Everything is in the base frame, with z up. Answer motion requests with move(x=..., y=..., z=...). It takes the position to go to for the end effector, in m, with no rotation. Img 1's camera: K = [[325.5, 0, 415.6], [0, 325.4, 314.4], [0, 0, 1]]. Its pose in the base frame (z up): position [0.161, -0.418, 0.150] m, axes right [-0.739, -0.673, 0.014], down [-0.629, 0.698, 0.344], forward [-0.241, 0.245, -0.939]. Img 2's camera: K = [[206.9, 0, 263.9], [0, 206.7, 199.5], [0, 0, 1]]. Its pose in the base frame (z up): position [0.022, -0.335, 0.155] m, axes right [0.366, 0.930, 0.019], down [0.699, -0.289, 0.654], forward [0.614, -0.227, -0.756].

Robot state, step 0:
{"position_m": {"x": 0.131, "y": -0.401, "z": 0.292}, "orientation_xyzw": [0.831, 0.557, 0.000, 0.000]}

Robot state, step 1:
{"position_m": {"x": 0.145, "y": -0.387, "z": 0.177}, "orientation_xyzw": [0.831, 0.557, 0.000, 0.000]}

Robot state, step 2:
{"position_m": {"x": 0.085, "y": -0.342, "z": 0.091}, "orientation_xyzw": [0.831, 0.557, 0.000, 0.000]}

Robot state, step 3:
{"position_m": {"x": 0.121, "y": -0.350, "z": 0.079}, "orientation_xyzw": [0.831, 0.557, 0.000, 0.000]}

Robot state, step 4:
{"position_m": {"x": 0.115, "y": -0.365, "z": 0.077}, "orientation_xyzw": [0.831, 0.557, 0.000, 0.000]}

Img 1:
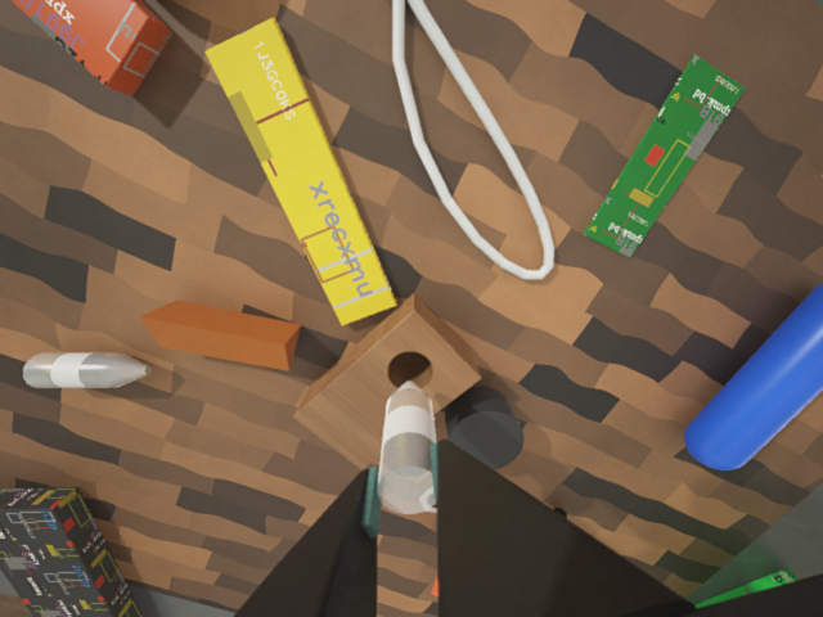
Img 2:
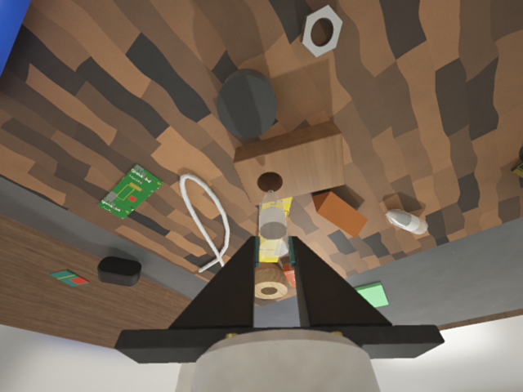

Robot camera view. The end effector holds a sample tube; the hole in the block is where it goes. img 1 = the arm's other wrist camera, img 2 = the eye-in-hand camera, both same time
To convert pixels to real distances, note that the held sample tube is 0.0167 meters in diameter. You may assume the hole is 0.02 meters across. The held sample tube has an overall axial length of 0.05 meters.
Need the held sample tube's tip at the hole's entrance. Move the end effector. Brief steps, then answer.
Now at {"x": 0.115, "y": -0.365, "z": 0.077}
Move by {"x": 0.000, "y": 0.000, "z": -0.011}
x: 0.115 + 0.000 = 0.115
y: -0.365 + 0.000 = -0.365
z: 0.077 - 0.011 = 0.066
So: move(x=0.115, y=-0.365, z=0.066)
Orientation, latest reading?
[0.831, 0.557, 0.000, 0.000]
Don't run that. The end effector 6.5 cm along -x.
move(x=0.050, y=-0.365, z=0.077)
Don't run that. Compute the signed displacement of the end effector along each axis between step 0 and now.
{"x": -0.016, "y": 0.036, "z": -0.215}
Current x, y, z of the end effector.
{"x": 0.115, "y": -0.365, "z": 0.077}
